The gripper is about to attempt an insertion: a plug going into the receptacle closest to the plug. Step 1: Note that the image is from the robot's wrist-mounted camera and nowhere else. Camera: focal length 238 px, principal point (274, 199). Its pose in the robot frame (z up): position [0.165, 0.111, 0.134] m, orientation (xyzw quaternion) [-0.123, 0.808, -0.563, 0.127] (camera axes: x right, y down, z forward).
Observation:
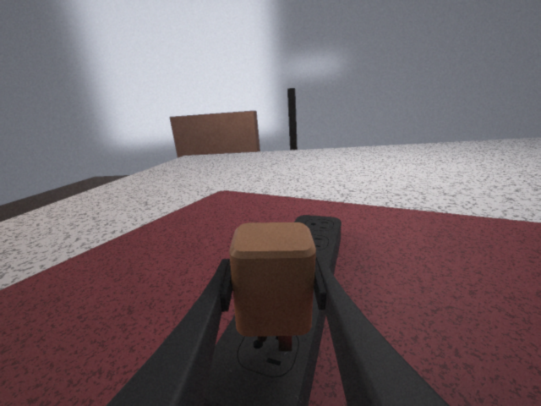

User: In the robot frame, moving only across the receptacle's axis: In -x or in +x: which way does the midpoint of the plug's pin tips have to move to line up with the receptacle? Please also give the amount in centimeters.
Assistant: 0.34 cm +x
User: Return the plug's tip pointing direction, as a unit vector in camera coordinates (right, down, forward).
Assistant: [0.01, 0.93, 0.36]
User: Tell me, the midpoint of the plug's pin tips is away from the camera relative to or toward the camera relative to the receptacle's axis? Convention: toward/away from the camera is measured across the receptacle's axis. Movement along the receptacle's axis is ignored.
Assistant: Toward
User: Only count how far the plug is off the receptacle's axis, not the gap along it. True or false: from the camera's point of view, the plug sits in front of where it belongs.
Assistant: True
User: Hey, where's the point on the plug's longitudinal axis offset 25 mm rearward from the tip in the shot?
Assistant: (273, 298)
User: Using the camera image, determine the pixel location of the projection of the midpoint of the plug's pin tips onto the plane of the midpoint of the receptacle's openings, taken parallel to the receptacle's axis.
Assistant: (274, 348)
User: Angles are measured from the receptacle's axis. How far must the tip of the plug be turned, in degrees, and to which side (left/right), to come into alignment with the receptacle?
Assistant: 3.0 degrees, right
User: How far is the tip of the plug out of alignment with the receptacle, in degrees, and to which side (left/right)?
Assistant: 3.0 degrees, left
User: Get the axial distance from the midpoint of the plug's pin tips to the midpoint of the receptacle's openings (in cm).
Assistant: 0.69
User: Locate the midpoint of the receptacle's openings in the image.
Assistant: (268, 347)
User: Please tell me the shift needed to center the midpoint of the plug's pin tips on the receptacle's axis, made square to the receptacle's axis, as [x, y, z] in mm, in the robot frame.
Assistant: [3.4, 0.2, 0.0]
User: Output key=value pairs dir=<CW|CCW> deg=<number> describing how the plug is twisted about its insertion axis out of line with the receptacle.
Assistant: dir=CCW deg=20.8
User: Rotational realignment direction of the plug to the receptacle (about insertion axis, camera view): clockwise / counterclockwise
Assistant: clockwise
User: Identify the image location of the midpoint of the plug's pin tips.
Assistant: (274, 338)
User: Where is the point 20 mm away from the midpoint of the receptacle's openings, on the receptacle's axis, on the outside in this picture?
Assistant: (265, 316)
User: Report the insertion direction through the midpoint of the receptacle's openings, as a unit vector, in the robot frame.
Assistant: [0.00, 0.00, -1.00]
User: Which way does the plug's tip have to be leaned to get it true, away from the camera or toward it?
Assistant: Toward
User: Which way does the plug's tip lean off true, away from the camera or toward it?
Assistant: Away
